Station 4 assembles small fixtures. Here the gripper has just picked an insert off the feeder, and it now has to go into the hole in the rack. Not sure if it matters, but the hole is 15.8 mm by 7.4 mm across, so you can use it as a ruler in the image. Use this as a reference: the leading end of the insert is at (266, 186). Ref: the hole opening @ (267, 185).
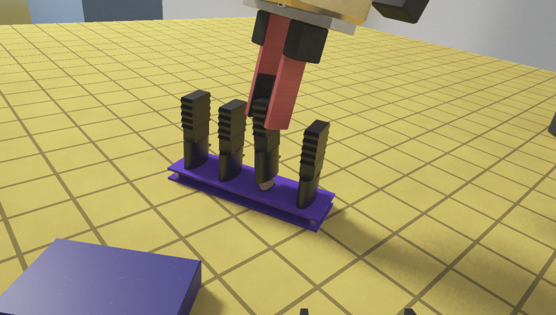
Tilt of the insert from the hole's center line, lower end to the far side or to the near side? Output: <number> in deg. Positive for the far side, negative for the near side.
-6
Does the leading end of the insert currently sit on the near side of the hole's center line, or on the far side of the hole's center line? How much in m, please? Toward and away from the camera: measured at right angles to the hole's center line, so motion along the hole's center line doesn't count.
Near side, 0.004 m
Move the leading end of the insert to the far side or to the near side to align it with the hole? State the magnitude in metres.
Far side, 0.004 m
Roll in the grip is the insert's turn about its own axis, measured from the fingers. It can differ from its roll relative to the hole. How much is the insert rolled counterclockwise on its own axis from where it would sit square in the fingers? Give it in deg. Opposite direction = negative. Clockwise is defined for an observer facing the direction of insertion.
28
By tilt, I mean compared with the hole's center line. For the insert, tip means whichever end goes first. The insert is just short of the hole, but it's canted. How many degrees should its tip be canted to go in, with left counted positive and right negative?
+4°
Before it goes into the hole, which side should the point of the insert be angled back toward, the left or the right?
It should be angled back toward the left.
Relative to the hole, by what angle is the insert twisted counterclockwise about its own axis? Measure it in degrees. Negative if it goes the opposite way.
-3
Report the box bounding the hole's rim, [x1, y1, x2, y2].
[259, 180, 274, 191]
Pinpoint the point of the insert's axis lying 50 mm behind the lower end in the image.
(267, 120)
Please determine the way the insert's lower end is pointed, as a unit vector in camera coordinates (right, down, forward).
[-0.02, 0.93, 0.38]
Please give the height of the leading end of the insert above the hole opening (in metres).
0.002 m
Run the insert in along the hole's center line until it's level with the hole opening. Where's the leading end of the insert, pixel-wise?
(266, 188)
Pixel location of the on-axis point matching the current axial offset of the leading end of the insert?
(267, 183)
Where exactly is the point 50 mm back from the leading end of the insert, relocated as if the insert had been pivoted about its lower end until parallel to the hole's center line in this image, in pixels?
(272, 123)
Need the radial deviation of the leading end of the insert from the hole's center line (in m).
0.004 m
